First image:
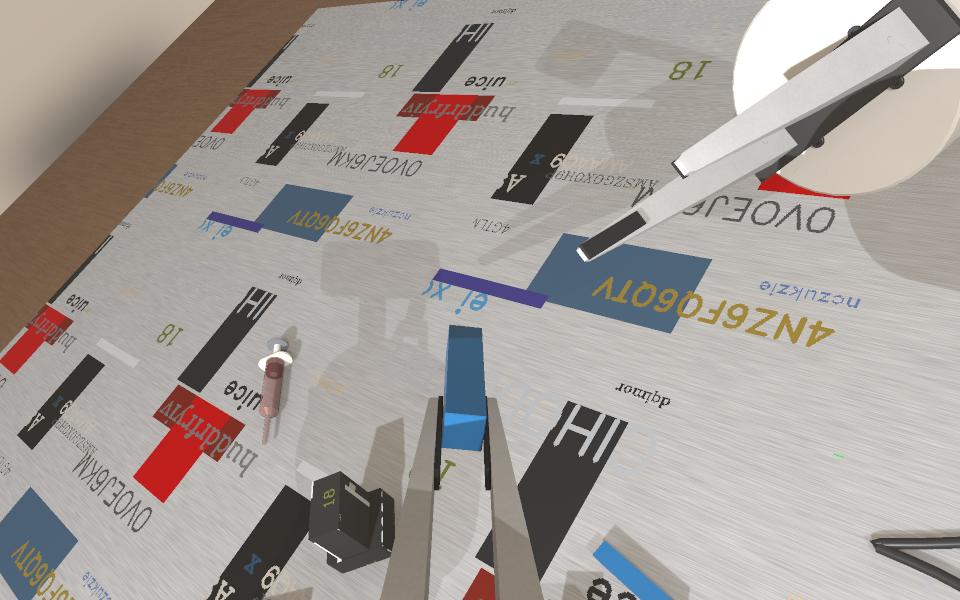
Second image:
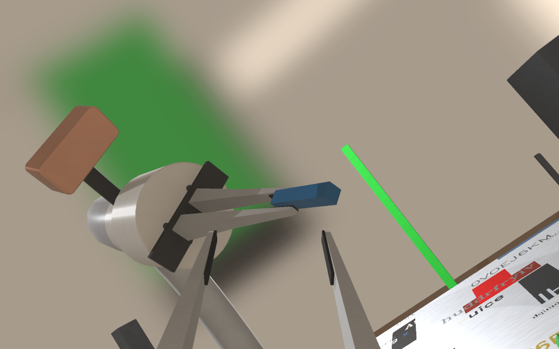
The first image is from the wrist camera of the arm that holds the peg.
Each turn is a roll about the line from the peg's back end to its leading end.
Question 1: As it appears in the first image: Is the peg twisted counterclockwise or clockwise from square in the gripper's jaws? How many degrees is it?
clockwise, 6 degrees
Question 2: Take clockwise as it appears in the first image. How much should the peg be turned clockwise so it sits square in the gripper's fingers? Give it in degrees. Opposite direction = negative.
-6
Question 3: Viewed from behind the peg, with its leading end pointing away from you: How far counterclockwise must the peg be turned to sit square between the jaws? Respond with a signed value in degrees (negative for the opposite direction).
6
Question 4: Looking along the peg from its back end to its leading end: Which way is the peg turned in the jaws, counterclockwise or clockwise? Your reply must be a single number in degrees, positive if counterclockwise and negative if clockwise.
-6
